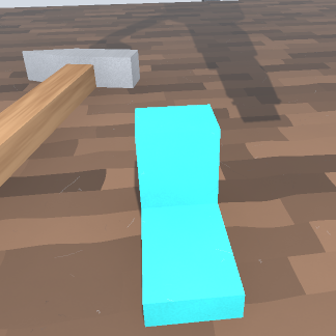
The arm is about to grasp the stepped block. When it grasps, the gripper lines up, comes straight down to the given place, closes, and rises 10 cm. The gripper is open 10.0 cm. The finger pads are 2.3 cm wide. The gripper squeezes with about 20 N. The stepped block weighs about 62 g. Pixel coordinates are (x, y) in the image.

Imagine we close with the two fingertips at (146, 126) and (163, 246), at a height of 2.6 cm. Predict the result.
It's held firmly, and lifts cleanly.
